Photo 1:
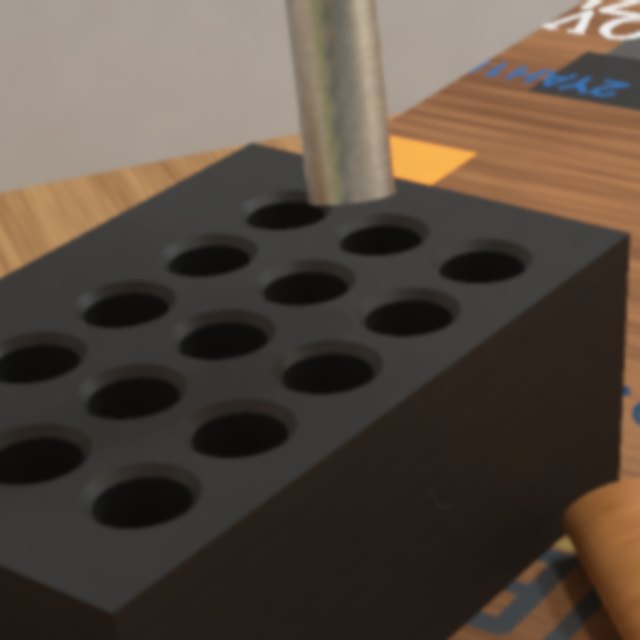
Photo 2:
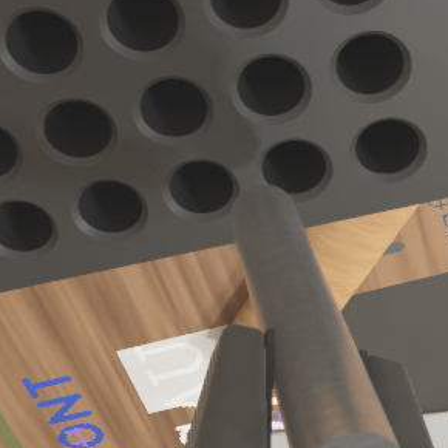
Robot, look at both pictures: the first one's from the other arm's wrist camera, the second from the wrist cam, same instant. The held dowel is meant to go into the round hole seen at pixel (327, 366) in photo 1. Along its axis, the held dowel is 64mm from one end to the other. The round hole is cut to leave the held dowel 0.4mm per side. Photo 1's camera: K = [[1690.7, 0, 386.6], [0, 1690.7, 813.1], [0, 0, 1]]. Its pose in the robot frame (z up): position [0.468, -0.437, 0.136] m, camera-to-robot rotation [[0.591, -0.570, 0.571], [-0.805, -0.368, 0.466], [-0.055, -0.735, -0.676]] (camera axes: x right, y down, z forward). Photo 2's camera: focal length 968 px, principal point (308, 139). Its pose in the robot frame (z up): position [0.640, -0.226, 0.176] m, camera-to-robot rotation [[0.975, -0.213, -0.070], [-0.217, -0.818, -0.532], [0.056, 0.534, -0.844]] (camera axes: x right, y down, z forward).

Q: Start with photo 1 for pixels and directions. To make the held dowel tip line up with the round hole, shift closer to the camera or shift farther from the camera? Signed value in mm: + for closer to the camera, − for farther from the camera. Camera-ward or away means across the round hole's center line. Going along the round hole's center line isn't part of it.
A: +11

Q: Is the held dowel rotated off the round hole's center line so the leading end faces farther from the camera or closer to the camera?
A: closer

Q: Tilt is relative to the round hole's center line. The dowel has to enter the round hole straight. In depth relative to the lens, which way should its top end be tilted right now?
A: Toward the lens

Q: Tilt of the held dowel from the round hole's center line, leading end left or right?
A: right

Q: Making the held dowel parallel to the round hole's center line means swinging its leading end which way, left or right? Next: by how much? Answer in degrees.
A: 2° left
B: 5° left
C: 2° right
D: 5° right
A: A
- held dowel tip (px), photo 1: (352, 196)
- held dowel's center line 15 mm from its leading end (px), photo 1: (336, 58)
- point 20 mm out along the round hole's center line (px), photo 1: (312, 202)
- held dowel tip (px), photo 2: (262, 215)
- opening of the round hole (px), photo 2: (201, 191)
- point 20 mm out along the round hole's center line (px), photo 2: (196, 266)
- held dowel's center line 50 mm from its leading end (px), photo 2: (325, 395)
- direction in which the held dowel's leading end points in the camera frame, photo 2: [-0.18, -0.32, 0.93]
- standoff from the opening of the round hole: 16 mm
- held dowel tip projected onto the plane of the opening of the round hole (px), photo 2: (261, 159)
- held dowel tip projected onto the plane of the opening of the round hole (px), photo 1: (360, 320)
